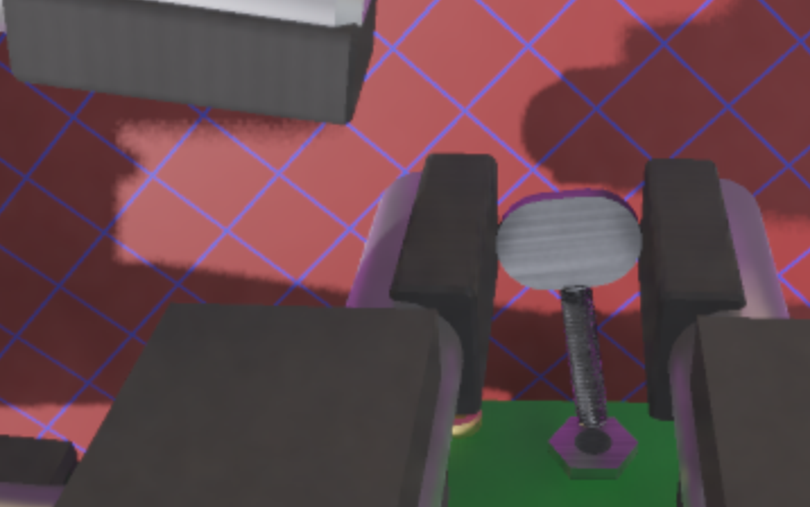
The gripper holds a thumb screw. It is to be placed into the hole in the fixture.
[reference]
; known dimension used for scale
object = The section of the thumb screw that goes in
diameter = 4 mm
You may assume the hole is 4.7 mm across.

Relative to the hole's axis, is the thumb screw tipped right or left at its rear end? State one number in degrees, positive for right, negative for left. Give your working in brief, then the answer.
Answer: Tip at (592, 419)
30 mm back along its center line: (564, 207)
If it were straight, that would be at (601, 207)
The difference has a component of 36.8 px left
At about 8.92 px/mm, that's 36.8 / 8.92 = 4.1 mm
Its rear end leans asin(4.1 / 30) = 8° that way, so its tip points right
Final answer: -8
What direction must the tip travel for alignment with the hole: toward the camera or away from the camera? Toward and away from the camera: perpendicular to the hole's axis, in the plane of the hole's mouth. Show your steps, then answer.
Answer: Tip at (592, 419), hole at (593, 441)
Gap along the axis ≈ 0.4 mm
Pushed straight in, it lands at (592, 422)
Its miss has a component of 19.6 px away from the camera
Scale that way ≈ 5.2 px/mm
Offset = 19.6 / 5.2 = 3.8 mm
Final answer: toward
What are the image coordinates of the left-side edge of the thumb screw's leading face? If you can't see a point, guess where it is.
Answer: (577, 420)
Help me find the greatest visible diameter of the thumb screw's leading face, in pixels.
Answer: 32 px
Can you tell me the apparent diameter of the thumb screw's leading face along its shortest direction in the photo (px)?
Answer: 20 px
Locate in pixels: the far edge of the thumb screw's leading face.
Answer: (593, 409)
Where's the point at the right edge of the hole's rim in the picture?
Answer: (612, 442)
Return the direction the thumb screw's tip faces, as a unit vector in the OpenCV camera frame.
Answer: [0.12, 0.88, 0.46]
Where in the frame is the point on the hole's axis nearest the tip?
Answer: (593, 439)
